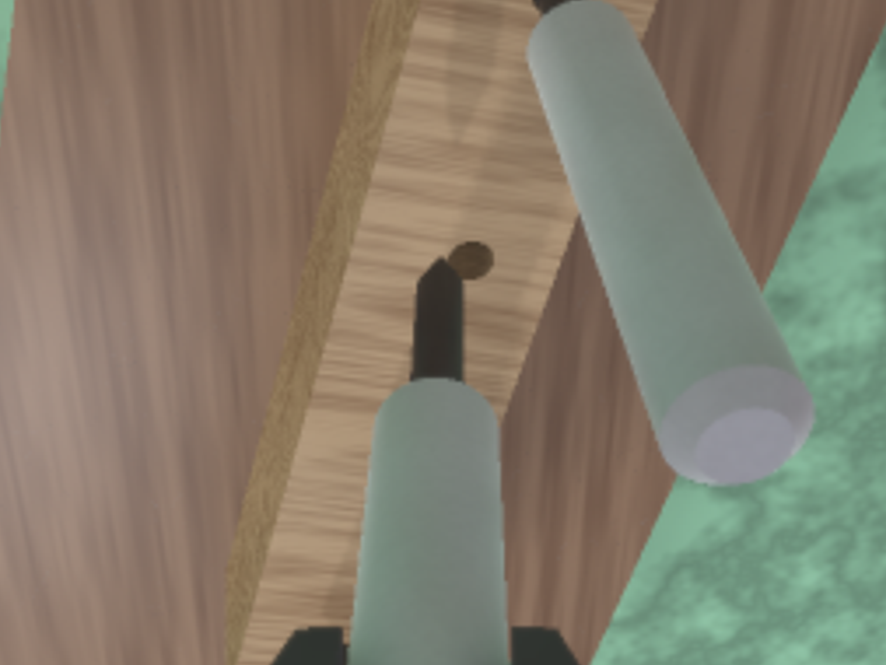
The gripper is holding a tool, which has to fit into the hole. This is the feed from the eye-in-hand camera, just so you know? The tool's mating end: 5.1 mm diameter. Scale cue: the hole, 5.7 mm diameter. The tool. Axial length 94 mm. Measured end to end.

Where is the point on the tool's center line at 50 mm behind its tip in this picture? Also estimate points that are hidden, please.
(433, 521)
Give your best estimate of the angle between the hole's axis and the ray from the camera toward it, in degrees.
37 degrees
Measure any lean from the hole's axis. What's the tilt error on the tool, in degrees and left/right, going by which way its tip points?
5° right
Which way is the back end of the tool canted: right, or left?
It's canted left.
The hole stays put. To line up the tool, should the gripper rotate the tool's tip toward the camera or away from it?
Rotate the tip 13° toward the camera.
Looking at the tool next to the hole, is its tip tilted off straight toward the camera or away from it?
Its tip is tilted off away from the camera.
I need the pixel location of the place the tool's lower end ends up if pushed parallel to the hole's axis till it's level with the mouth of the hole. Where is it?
(431, 208)
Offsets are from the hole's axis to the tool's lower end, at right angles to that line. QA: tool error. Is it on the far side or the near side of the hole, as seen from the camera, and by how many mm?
Near side, 8.5 mm
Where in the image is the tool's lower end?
(441, 259)
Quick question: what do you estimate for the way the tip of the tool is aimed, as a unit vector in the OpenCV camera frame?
[0.00, -0.37, 0.93]
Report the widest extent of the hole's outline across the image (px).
48 px
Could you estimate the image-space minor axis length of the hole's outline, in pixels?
38 px
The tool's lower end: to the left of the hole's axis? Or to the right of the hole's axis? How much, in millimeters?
left, 3.3 mm
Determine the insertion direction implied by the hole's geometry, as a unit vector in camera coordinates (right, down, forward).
[-0.12, -0.55, 0.83]
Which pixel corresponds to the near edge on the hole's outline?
(467, 242)
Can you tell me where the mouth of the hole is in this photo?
(470, 261)
